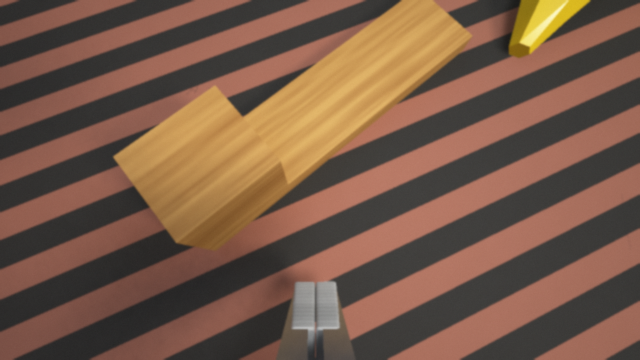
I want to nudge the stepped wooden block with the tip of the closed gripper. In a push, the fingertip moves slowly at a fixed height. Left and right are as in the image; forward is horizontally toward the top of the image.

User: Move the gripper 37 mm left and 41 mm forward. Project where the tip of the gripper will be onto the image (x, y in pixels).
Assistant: [213, 176]

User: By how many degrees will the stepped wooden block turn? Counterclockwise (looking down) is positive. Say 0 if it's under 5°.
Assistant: -17

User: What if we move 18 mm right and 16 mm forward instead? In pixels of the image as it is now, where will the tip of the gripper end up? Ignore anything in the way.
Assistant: [368, 247]

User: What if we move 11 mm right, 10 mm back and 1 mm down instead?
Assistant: [347, 329]

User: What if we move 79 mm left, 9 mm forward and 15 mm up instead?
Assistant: [43, 270]

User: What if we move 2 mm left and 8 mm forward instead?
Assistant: [310, 273]
